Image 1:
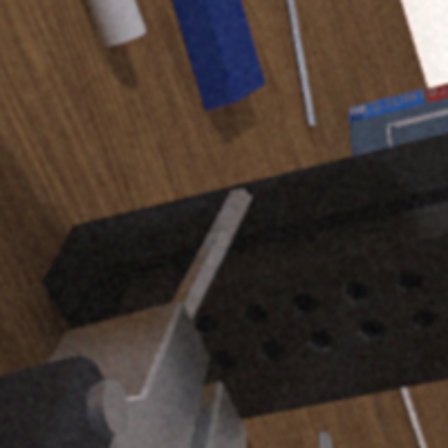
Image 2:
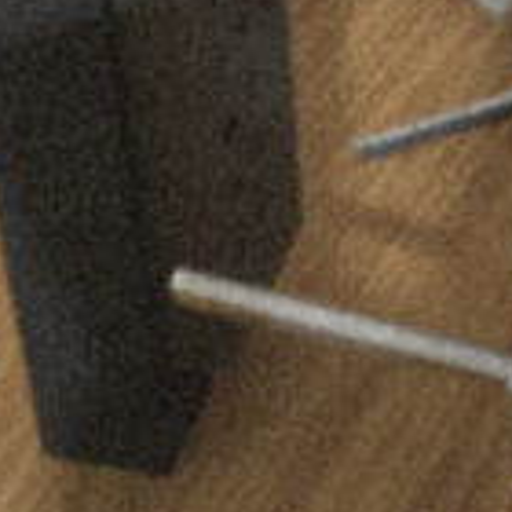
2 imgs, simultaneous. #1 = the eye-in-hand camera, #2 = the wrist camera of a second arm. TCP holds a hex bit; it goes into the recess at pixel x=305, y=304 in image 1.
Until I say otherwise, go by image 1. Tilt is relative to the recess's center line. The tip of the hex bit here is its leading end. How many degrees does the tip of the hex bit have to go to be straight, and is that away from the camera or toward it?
3°, away from the camera
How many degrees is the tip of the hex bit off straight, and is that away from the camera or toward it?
3°, toward the camera
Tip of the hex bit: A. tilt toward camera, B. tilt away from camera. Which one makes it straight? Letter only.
B
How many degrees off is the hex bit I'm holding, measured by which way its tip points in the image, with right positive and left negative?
7°
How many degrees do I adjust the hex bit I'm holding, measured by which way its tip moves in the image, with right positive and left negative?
-7°
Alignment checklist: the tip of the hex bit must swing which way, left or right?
left
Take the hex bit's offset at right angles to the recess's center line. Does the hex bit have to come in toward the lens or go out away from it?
out
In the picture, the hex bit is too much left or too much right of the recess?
Too much left
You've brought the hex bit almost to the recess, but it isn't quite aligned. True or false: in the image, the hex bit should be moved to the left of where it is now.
False
